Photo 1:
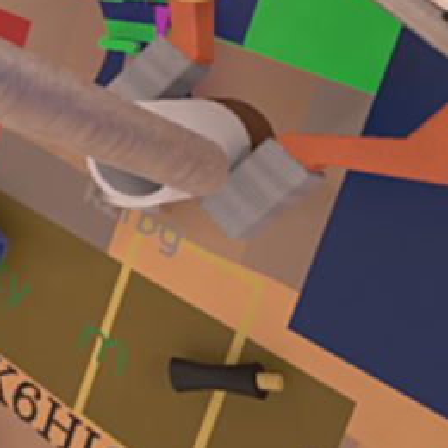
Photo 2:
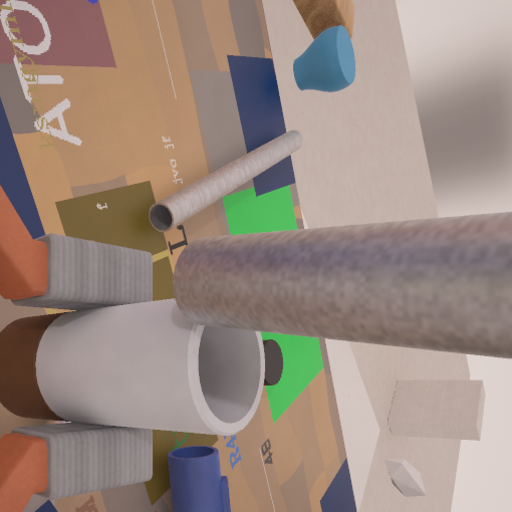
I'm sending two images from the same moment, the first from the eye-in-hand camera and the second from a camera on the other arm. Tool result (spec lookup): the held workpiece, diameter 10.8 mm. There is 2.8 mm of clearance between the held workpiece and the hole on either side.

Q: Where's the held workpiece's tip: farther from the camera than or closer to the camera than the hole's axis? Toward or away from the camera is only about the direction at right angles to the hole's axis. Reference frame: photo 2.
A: Closer
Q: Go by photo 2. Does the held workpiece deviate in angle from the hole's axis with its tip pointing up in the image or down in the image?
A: Up
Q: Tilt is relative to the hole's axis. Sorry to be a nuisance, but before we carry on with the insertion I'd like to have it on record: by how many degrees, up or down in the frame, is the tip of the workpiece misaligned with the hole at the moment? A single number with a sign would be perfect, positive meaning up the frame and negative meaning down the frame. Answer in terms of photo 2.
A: +7.6°
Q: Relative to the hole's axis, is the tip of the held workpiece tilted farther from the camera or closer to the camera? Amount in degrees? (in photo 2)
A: Farther, 11.8 degrees
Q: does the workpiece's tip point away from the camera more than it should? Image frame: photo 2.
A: yes
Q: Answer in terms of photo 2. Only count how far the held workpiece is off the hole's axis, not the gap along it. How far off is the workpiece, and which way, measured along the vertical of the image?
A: 10.9 mm toward the top
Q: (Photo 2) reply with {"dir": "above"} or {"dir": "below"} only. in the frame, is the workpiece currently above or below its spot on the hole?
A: {"dir": "above"}
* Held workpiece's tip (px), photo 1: (197, 166)
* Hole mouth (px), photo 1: (131, 153)
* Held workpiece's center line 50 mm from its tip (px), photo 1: (54, 104)
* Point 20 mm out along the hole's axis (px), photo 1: (76, 159)
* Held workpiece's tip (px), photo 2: (205, 281)
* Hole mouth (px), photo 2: (232, 363)
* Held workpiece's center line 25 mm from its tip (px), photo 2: (411, 284)
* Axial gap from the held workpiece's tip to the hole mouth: 1.5 mm
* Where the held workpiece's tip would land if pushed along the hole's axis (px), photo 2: (196, 283)
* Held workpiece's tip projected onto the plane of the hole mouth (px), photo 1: (201, 165)
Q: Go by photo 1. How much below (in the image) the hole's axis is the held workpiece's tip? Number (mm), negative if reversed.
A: 3.8
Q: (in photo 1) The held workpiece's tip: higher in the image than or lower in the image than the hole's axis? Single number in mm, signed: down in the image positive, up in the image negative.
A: 3.8
